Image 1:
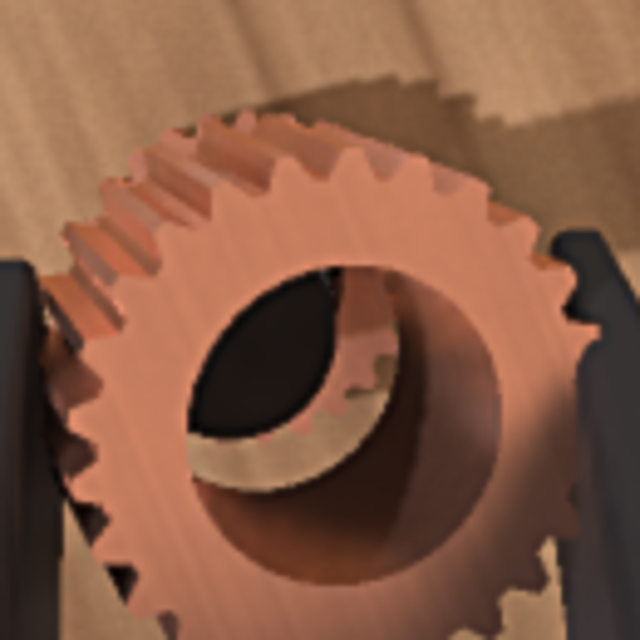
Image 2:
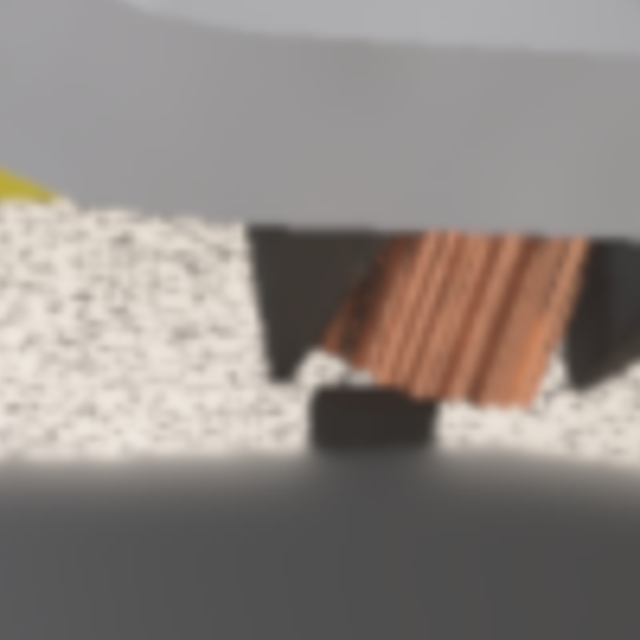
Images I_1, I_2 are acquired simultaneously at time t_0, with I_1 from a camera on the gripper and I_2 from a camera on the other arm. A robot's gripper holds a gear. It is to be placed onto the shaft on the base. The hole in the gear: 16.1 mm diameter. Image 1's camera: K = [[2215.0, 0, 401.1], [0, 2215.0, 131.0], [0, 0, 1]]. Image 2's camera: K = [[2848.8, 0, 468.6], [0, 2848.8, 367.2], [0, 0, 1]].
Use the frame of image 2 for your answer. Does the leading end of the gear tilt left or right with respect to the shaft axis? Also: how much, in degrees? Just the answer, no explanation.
left, 14°

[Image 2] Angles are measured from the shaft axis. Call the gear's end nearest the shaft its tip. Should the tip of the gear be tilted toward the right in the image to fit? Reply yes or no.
yes

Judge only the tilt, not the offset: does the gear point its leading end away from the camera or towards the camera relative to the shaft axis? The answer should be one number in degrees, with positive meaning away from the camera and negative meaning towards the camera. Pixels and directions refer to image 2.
+2
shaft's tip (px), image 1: (230,332)
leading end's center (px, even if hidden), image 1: (263,352)
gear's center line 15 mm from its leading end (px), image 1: (326,407)
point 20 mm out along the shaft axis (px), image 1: (219,369)
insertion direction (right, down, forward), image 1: [-0.05, 0.00, 1.00]
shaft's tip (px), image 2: (375,396)
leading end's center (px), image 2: (402,351)
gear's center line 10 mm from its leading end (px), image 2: (436,255)
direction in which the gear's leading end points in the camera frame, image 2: [-0.33, 0.91, 0.25]
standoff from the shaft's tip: 4.8 mm
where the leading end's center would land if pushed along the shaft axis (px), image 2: (397,398)
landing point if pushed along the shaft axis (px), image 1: (264,344)
